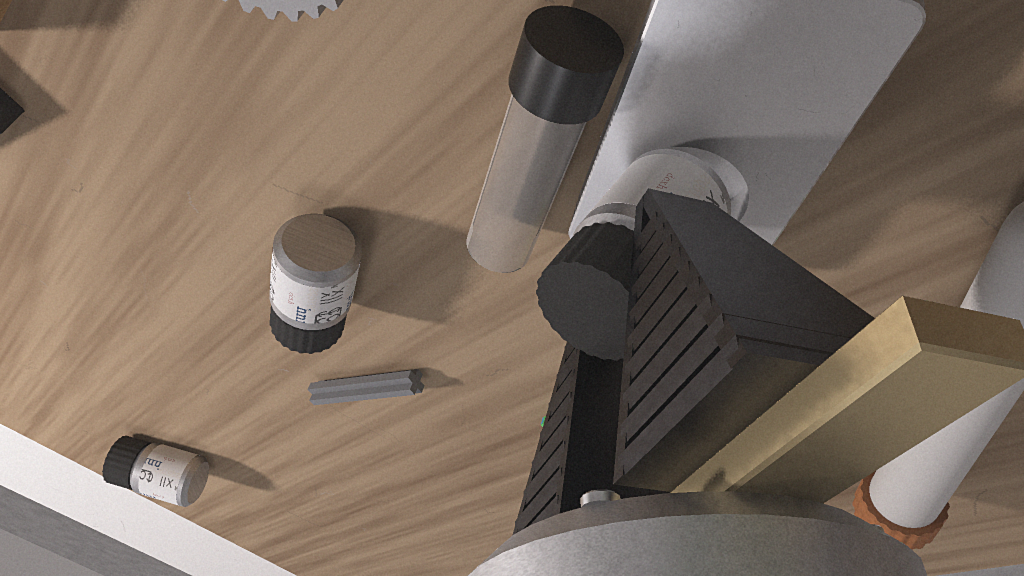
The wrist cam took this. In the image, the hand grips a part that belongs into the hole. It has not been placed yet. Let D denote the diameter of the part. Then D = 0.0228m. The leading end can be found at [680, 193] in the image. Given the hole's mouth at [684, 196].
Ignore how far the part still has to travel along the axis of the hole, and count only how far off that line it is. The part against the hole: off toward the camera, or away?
toward the camera
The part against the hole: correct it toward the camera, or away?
away
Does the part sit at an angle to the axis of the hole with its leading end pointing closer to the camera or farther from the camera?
farther
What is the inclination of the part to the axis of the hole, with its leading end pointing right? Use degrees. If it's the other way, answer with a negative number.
17
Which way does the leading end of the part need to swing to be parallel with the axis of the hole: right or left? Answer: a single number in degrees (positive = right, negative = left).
-17
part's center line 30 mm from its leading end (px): [613, 282]
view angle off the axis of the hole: 42 degrees
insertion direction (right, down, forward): [0.24, -0.74, 0.63]
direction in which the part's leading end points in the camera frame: [0.53, -0.60, 0.61]
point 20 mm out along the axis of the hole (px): [672, 265]
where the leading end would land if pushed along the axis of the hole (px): [682, 180]
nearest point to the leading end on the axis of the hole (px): [681, 209]
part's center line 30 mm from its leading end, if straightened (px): [660, 306]
